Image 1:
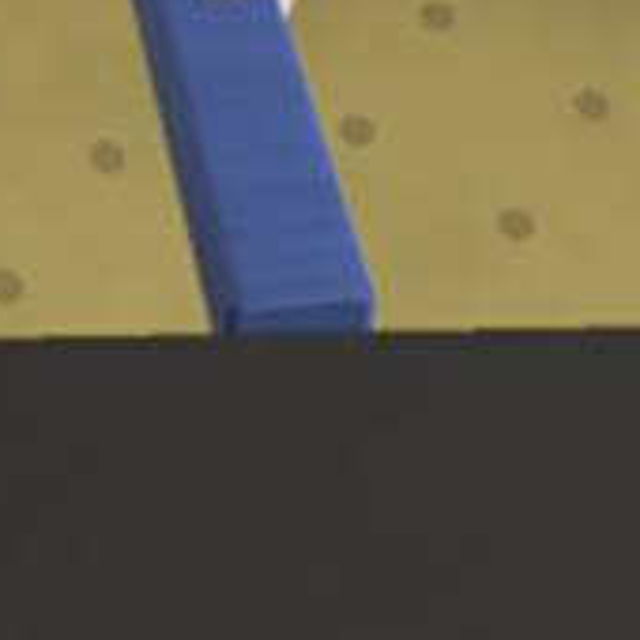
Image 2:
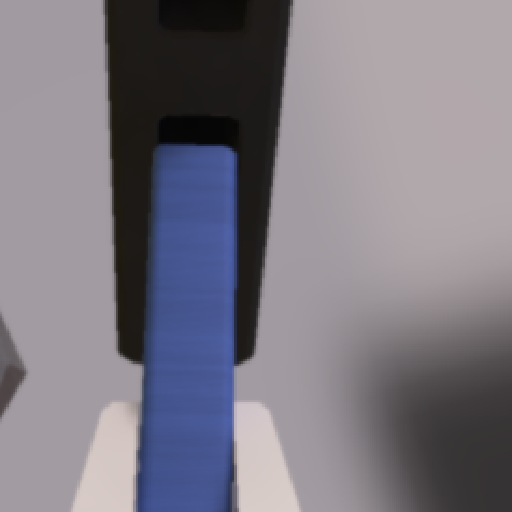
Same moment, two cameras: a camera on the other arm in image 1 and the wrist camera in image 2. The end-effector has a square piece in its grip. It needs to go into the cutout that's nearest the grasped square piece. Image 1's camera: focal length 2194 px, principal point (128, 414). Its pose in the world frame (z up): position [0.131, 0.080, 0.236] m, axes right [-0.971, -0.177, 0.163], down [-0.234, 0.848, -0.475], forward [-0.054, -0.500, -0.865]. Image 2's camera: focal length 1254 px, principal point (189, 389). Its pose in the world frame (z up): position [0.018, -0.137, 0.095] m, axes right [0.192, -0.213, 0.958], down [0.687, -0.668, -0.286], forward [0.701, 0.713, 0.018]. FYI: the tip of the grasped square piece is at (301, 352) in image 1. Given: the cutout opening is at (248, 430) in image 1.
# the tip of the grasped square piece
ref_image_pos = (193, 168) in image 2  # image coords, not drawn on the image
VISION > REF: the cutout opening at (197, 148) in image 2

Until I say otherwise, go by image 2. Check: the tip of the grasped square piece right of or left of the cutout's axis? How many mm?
left, 0.6 mm

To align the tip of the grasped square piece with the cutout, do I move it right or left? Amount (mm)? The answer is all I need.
right, 0.6 mm

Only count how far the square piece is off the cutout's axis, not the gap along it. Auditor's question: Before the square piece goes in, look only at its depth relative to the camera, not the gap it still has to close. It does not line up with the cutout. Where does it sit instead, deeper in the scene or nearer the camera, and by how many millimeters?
Nearer the camera, 4.1 mm

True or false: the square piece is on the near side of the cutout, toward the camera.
True

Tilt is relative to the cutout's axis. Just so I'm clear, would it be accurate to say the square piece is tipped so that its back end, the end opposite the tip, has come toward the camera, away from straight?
No

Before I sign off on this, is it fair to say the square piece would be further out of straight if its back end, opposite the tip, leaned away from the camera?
Yes

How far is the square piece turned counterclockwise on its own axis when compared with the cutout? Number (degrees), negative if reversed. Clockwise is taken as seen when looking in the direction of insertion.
-1
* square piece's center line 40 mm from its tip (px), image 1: (207, 18)
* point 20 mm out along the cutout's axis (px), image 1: (235, 232)
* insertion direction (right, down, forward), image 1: [0.01, 0.73, -0.69]
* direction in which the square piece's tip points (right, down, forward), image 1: [0.14, 0.71, -0.69]
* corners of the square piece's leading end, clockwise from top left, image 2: (158, 144), (230, 147), (226, 191), (158, 188)
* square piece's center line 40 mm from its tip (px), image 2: (186, 447)
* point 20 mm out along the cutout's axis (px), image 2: (197, 259)
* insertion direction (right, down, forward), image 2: [0.01, -0.81, 0.59]
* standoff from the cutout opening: 8.1 mm
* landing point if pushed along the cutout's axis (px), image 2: (193, 125)
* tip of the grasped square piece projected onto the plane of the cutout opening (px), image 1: (308, 436)
